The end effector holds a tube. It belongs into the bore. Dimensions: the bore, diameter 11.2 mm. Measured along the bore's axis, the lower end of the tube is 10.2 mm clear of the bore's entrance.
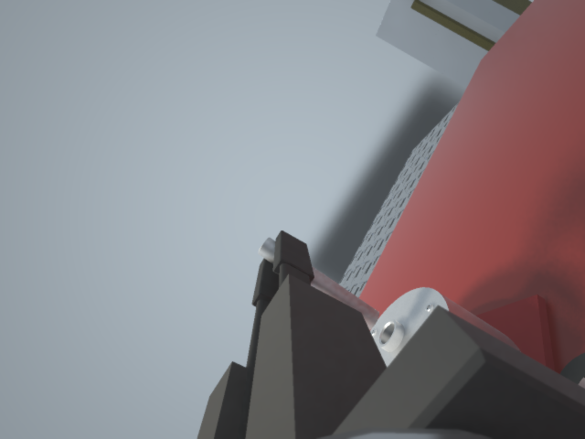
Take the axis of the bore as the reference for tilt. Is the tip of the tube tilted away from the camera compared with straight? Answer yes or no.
no
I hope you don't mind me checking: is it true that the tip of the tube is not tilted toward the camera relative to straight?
No
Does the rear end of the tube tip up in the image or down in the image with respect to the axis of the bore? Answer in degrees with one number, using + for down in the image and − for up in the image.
-1
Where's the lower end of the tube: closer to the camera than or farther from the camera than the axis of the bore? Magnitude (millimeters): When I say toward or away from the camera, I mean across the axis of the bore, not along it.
4.7 mm closer
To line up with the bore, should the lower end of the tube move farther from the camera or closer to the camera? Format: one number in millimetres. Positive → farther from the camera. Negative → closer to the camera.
4.7
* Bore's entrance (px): [386, 332]
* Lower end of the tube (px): [373, 320]
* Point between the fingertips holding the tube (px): [283, 255]
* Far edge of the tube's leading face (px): [370, 318]
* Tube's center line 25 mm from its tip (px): [329, 290]
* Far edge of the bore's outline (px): [382, 330]
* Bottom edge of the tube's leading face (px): [367, 329]
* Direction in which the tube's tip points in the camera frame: [0.83, 0.55, -0.11]
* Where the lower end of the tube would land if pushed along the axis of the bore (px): [391, 332]
